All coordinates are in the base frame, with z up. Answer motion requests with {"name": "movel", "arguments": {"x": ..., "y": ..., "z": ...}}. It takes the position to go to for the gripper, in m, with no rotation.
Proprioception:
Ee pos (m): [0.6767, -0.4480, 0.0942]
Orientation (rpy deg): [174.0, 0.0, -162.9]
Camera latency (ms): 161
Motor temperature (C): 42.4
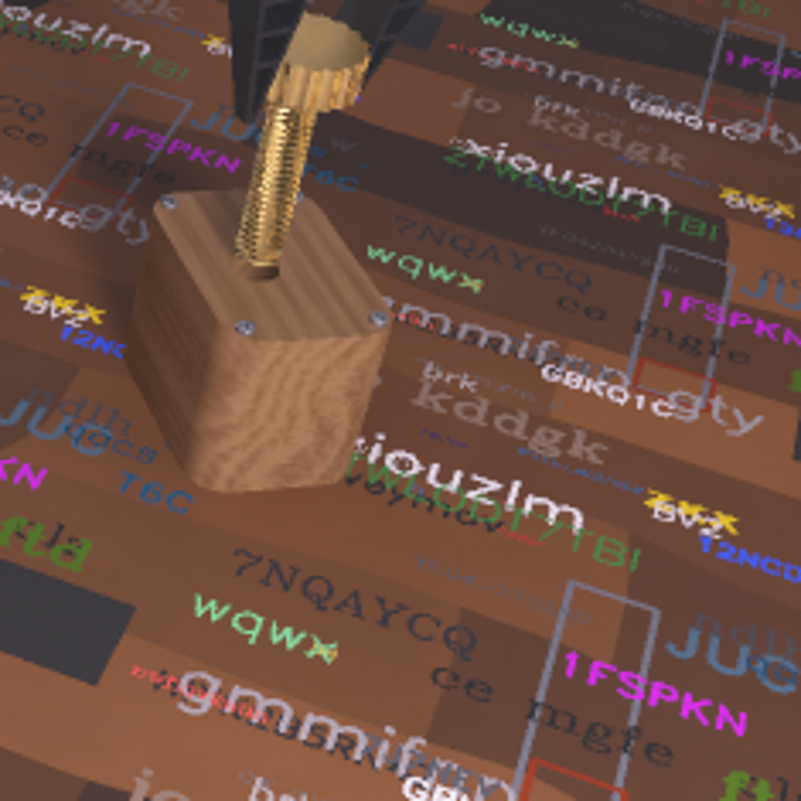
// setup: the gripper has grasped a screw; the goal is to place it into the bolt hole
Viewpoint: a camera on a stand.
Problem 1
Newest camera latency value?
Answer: 161 ms
